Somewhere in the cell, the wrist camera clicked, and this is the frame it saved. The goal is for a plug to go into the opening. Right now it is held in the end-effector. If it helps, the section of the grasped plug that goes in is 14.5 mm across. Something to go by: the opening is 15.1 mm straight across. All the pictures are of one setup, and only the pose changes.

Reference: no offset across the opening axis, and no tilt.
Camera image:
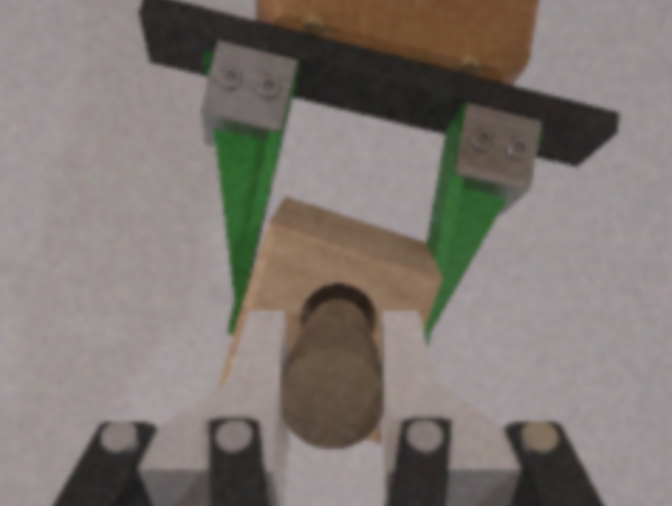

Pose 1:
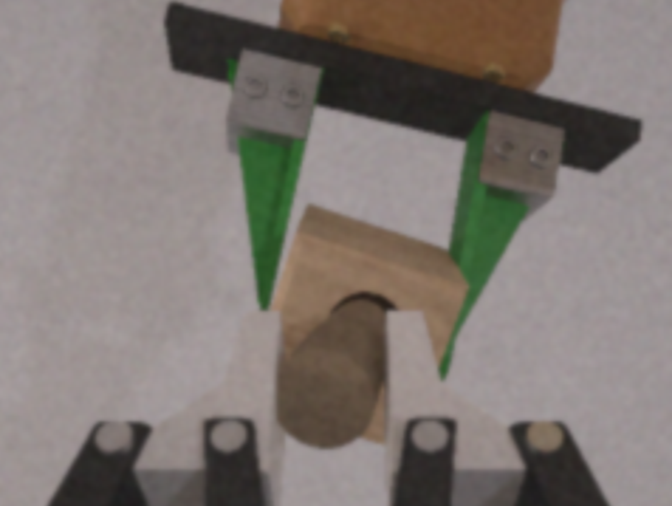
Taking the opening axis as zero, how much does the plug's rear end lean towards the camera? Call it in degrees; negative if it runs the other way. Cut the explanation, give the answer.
0
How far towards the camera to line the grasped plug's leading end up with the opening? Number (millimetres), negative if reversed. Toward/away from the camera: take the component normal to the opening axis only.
-2
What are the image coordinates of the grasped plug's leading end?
[361, 328]

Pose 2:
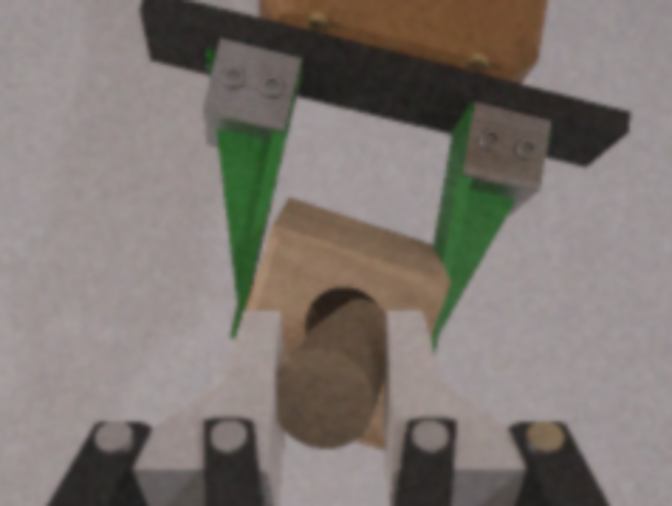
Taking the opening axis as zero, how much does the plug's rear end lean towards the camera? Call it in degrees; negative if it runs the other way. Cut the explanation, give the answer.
0
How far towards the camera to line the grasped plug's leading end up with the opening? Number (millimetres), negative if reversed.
0
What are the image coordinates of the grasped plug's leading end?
[362, 328]

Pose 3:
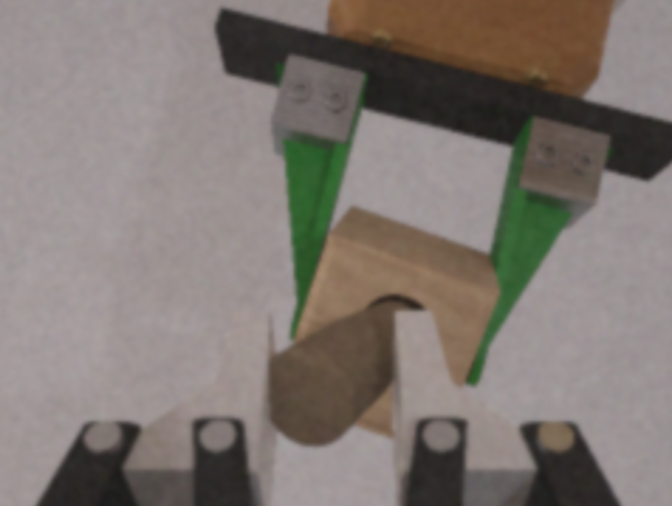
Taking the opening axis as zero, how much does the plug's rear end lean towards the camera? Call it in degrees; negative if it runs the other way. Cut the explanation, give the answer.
-3
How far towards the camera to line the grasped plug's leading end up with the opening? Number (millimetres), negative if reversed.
-3
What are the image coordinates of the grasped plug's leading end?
[392, 330]

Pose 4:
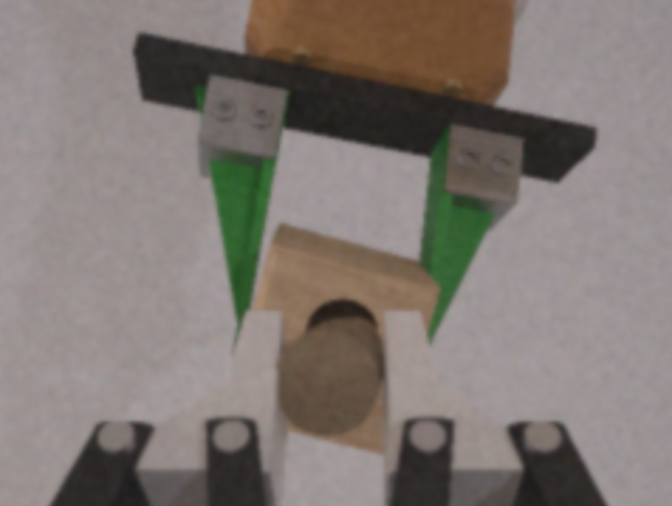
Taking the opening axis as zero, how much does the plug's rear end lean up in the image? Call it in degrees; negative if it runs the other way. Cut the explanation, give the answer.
6
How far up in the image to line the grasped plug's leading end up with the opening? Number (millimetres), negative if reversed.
0
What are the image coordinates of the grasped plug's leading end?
[353, 346]

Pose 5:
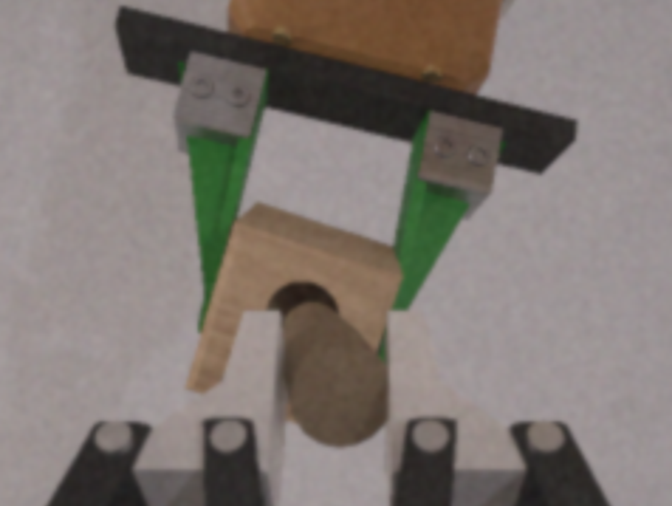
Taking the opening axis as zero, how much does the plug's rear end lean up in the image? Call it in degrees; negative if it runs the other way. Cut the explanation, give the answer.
0
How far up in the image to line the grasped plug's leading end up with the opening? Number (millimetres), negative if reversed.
0
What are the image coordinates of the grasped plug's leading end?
[311, 330]

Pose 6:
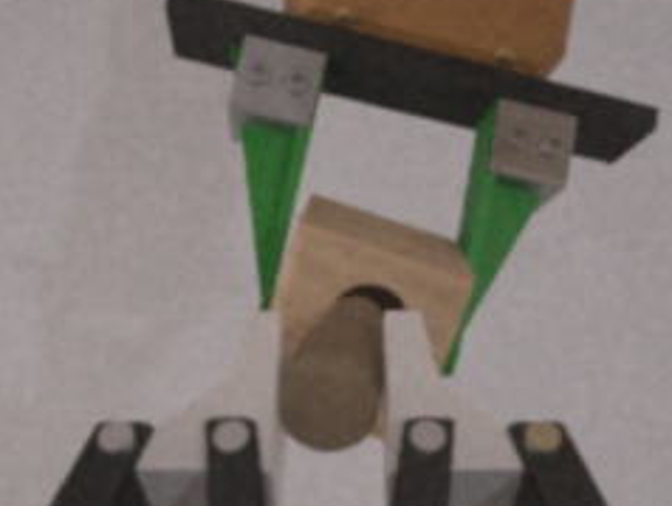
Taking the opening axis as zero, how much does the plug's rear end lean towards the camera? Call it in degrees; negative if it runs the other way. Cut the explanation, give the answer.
-2
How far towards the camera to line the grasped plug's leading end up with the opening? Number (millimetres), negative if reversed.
0
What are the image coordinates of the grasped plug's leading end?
[354, 323]

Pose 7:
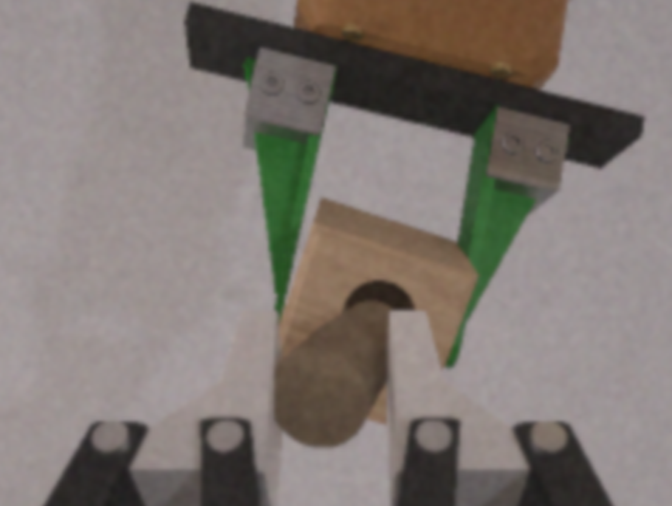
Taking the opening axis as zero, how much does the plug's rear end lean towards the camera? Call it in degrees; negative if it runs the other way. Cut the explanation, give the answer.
1
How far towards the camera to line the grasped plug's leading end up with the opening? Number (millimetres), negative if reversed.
-1
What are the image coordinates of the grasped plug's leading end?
[373, 329]
